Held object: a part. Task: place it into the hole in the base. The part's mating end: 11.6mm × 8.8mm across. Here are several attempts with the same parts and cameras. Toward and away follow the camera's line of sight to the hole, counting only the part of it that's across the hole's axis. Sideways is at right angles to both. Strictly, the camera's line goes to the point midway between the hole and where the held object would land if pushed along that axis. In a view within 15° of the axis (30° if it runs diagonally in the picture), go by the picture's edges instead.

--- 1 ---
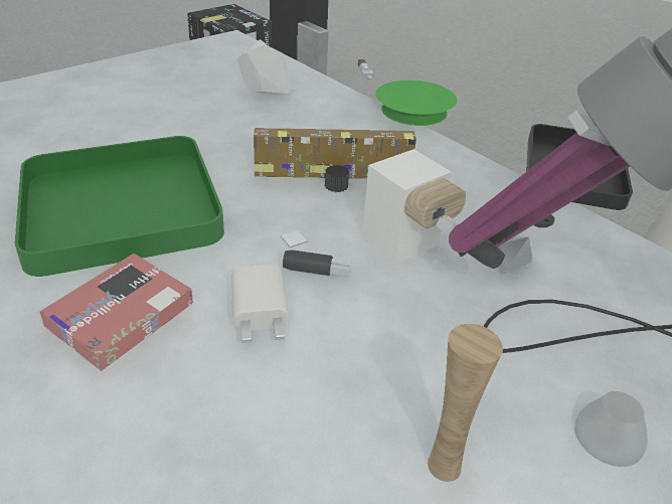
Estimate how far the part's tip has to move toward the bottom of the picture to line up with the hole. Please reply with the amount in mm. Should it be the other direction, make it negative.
-3.4
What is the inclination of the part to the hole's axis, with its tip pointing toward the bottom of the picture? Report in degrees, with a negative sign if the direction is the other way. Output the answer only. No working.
0.0
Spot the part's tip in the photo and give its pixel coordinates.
x=442, y=222
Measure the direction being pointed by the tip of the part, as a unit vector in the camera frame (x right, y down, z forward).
[-0.55, -0.48, 0.68]

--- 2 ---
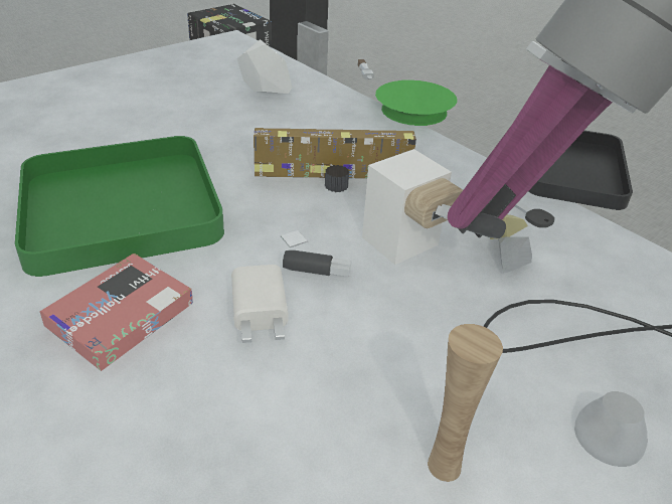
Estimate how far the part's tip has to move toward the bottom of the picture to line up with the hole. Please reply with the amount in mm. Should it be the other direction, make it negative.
+2.3
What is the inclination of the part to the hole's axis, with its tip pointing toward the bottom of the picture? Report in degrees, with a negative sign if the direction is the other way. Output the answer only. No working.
+13.5
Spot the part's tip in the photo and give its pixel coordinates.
x=441, y=211
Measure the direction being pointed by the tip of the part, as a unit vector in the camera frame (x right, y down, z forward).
[-0.55, -0.21, 0.81]

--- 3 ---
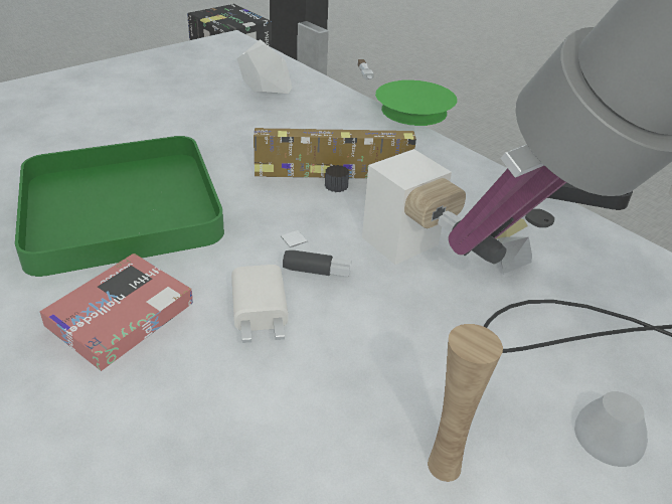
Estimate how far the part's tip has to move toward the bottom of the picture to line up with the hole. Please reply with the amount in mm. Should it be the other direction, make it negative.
0.0
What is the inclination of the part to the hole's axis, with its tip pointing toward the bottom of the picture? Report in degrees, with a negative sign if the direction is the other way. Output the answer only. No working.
0.0
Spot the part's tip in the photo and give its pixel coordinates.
x=444, y=217
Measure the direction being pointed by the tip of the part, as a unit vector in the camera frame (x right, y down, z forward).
[-0.55, -0.48, 0.68]

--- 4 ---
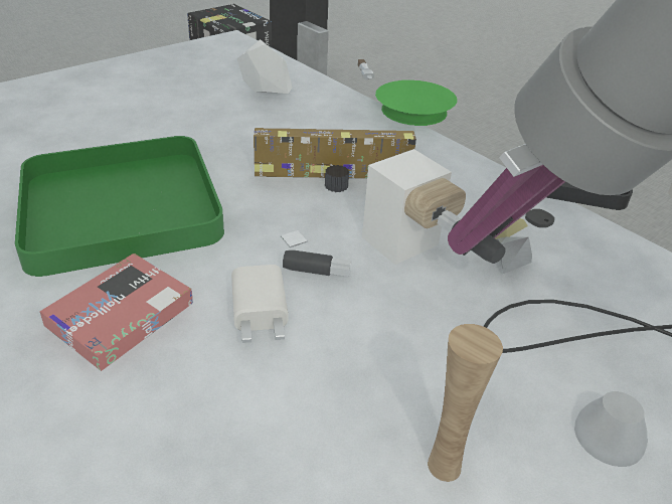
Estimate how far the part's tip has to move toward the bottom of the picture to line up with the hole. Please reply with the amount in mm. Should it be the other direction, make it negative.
0.0
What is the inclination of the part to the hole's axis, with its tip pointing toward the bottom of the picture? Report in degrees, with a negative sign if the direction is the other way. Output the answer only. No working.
-0.1
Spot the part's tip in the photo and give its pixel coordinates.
x=443, y=217
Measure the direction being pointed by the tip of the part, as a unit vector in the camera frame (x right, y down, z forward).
[-0.55, -0.48, 0.68]
